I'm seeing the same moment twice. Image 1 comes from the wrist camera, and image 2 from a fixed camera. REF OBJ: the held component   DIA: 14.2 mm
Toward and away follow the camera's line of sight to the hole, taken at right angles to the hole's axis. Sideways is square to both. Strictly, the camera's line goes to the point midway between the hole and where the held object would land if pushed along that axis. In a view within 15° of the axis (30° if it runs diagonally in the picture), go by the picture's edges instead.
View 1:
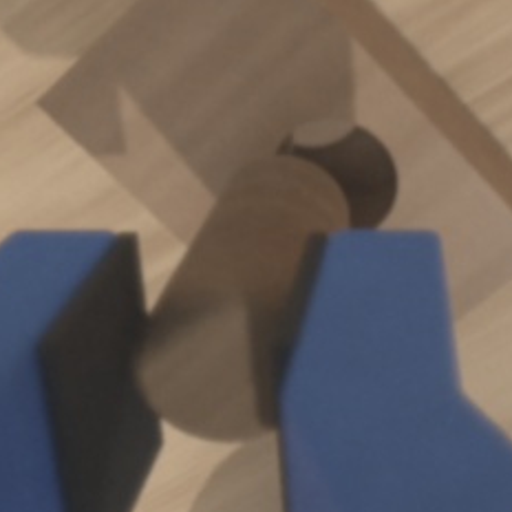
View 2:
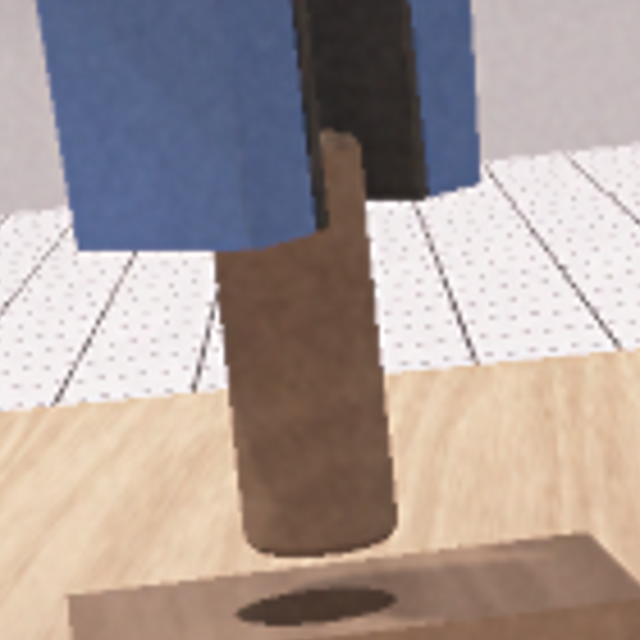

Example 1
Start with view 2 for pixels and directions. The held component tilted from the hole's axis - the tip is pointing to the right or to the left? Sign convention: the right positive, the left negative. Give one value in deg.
0
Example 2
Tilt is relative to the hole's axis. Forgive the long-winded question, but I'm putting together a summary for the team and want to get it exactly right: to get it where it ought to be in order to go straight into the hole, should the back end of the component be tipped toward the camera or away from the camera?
Away
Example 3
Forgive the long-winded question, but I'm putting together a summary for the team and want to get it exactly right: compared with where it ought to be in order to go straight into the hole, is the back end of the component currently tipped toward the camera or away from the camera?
Toward
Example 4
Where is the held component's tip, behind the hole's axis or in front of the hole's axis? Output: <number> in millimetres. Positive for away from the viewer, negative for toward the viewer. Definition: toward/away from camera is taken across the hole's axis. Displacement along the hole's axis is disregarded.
5.1
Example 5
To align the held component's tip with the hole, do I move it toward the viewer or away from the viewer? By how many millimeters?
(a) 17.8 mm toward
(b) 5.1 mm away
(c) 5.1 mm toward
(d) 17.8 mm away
c
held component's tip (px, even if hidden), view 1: [285, 214]
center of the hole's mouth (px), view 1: [334, 181]
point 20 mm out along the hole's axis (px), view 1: [306, 252]
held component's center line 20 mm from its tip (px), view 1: [254, 288]
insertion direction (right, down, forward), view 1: [0.03, -0.44, 0.90]
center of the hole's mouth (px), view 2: [316, 606]
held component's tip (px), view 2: [322, 540]
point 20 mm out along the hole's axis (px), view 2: [291, 387]
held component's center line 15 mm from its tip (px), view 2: [305, 380]
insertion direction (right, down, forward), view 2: [0.12, 0.99, 0.10]
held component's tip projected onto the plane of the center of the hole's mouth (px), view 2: [328, 593]
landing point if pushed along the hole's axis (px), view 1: [292, 198]
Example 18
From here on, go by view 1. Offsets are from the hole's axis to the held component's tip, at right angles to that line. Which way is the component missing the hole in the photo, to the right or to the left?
It's missing it to the left.
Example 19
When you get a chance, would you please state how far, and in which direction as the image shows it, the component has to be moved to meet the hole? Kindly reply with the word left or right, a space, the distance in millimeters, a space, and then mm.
right 3.5 mm
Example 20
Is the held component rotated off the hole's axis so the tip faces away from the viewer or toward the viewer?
away
